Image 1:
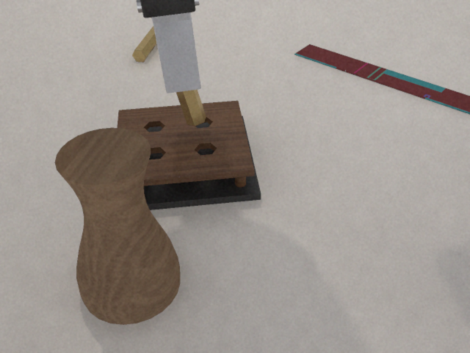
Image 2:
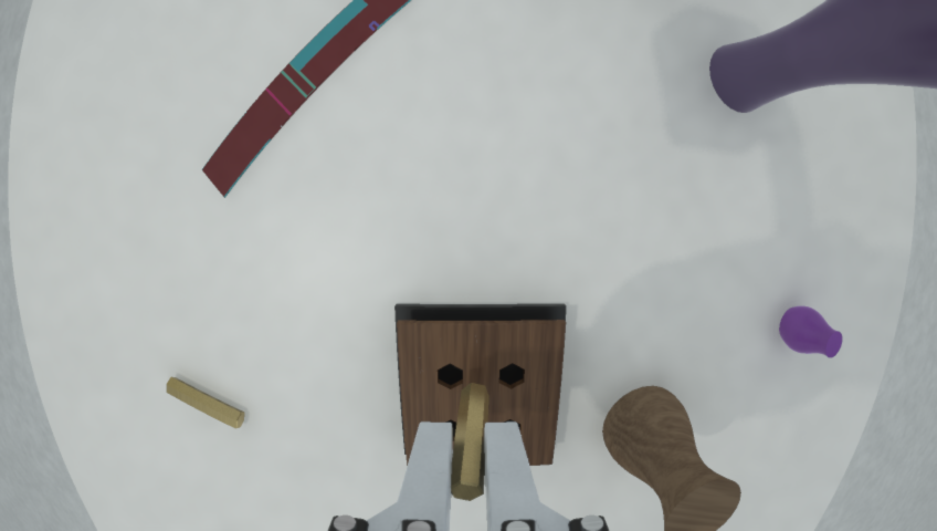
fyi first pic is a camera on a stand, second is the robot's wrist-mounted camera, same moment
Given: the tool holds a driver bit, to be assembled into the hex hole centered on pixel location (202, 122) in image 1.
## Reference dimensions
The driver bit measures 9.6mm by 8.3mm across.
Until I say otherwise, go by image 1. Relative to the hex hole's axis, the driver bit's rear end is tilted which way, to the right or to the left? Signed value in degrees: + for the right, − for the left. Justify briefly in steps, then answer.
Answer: Tip at (197, 121)
10 mm back along its center line: (190, 102)
If it were straight, that would be at (195, 102)
The difference has a component of 4.8 px to the left
At about 2.22 px/mm, that's 4.8 / 2.22 = 2.2 mm
Its rear end leans asin(2.2 / 10) = 13° that way, so its tip points to the right
Final answer: -13

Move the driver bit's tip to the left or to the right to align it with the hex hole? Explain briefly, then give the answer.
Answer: Tip at (197, 121), hex hole at (202, 122)
Gap along the axis ≈ 6.6 mm
Pushed straight in, it lands at (198, 133)
Its miss has a component of 5.1 px to the left
Scale that way ≈ 2.1 px/mm
Offset = 5.1 / 2.1 = 2.4 mm
Final answer: Right

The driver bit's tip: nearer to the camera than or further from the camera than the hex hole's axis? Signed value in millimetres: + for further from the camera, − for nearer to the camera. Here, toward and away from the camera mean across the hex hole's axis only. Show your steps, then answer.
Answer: Image 1: tip at (197, 121), hex hole at (202, 122)
Image 2: tip at (475, 392), hex hole at (450, 376)
Let g be the gap along the axis, d the offset away from image 1's camera, and s the offset to the right in image 1
s ≈ -2.4 mm
In image 1 it looks 0.7 mm out along the axis: 0.83 g + 0.55 d = 0.7
In image 2 it looks 9.0 mm across the axis (right is positive): -1.0 d - 0.08 s = 9.0
Solving: g = 6.7 mm, d = -8.8 mm
Final answer: -8.8

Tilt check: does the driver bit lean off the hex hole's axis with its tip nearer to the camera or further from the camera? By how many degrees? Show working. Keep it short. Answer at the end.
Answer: Tip at (197, 121)
10 mm back along its center line: (190, 102)
If it were straight, that would be at (195, 102)
The difference has a component of 0.8 px further from the camera
At about 1.17 px/mm, that's 0.8 / 1.17 = 0.7 mm
Its rear end leans asin(0.7 / 10) = 4° that way, so its tip points nearer to the camera
Final answer: 4° nearer

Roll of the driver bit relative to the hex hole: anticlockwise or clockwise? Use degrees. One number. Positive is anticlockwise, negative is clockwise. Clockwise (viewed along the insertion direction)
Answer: 16

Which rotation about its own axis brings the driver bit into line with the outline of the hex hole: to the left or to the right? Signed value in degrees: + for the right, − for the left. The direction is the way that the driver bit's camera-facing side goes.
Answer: -16

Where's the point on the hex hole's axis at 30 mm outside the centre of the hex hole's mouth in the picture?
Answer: (198, 66)

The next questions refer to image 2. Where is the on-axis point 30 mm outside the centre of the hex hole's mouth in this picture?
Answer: (445, 421)

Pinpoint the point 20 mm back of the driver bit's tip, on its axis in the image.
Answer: (471, 434)

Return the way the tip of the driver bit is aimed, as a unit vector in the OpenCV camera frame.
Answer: [0.07, -0.39, 0.92]

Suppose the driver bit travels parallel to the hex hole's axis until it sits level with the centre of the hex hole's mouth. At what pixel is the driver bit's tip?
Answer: (475, 383)
